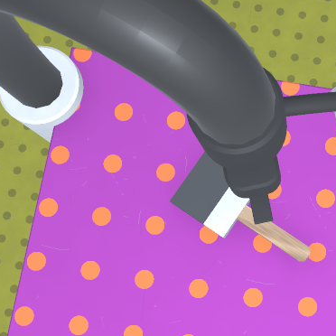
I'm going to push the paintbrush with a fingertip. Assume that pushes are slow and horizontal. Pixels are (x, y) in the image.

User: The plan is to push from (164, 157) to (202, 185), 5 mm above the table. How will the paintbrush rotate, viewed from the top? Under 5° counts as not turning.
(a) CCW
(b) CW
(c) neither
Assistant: c
